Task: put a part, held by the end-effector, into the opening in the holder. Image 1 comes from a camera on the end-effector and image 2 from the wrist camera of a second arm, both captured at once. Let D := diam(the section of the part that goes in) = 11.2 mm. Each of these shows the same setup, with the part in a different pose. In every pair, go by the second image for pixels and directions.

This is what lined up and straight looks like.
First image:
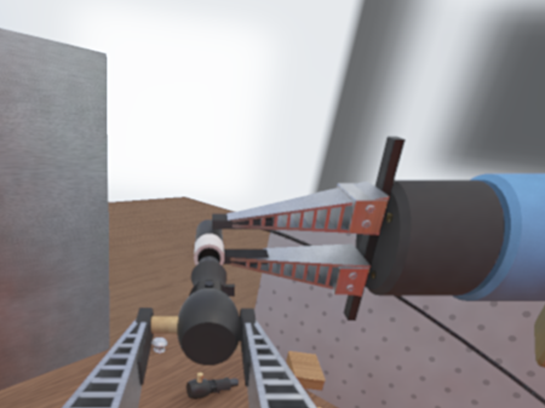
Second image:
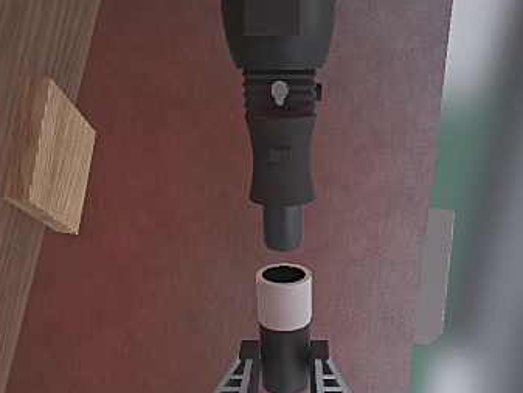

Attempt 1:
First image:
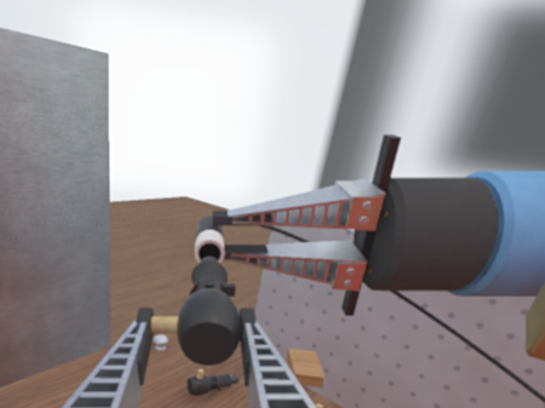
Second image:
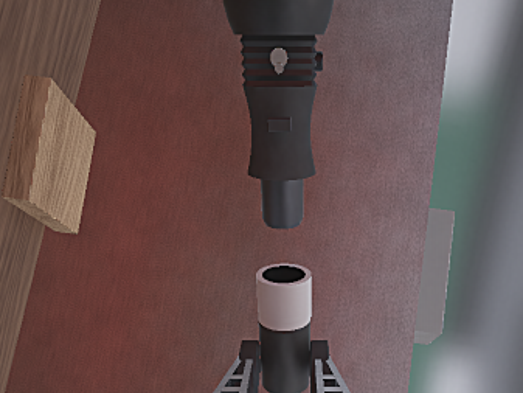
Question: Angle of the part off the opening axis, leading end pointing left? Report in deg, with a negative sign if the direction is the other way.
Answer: 0.0
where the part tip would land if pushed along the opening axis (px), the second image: (283, 274)
